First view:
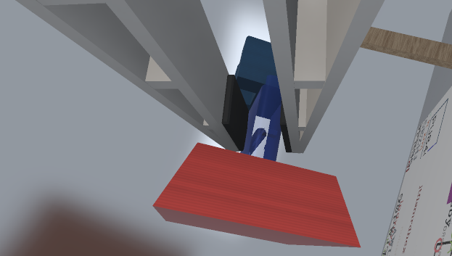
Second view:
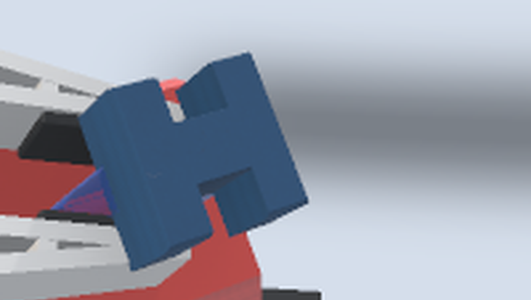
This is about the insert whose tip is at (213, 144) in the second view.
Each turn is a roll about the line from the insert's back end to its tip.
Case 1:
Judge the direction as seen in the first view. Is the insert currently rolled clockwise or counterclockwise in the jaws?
Clockwise
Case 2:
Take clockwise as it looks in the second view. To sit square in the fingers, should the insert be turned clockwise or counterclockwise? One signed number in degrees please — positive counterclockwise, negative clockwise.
-22
